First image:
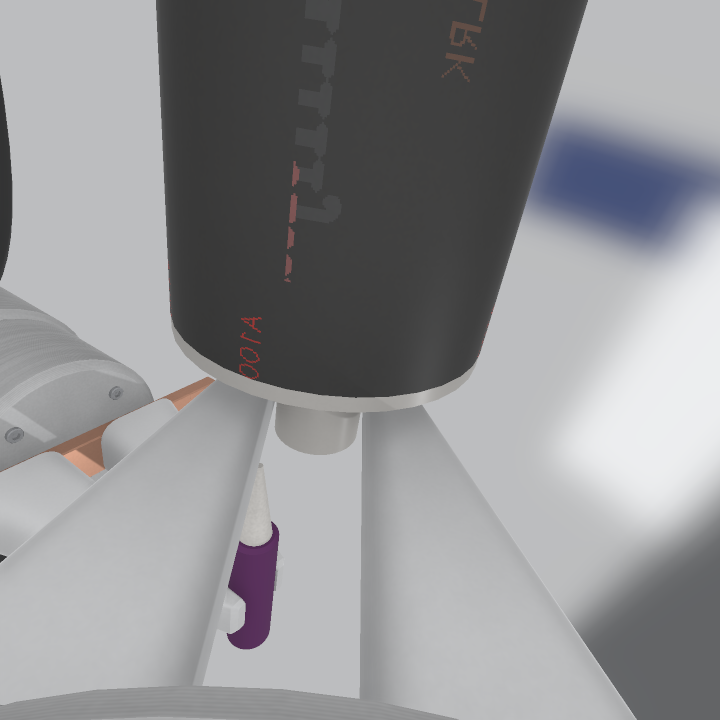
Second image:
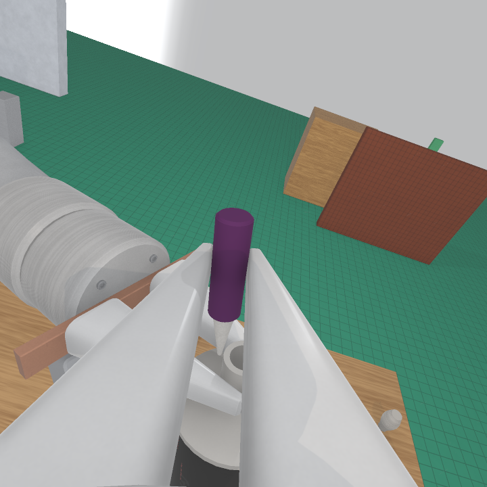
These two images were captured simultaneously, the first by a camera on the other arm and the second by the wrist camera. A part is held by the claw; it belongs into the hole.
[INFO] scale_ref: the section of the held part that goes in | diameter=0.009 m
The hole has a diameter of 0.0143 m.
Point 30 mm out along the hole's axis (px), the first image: (304, 514)
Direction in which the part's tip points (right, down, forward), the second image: [-0.11, 0.86, 0.49]
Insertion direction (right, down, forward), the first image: [0.15, -0.86, -0.49]
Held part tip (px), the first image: (259, 465)
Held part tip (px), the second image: (219, 353)
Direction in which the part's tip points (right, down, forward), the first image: [0.15, -0.87, -0.47]

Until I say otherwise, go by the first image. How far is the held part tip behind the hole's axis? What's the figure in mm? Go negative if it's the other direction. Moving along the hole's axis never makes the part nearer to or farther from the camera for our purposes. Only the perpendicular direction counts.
-5.5
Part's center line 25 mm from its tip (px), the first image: (254, 538)
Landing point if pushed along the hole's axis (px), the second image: (217, 366)
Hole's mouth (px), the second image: (245, 357)

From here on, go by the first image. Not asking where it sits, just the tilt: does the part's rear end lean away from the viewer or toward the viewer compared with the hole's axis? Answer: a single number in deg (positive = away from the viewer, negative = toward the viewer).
-1
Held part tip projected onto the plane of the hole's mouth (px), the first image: (261, 438)

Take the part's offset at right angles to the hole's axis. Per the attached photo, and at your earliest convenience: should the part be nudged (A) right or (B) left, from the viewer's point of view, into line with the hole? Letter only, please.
A

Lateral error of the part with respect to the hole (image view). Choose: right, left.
Left
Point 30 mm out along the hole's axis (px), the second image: (255, 307)
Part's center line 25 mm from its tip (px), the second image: (224, 307)
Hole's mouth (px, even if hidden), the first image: (316, 427)

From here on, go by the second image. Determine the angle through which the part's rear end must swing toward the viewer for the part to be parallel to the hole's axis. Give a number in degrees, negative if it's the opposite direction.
1

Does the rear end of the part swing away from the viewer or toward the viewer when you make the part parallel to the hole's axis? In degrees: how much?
Toward, 1°
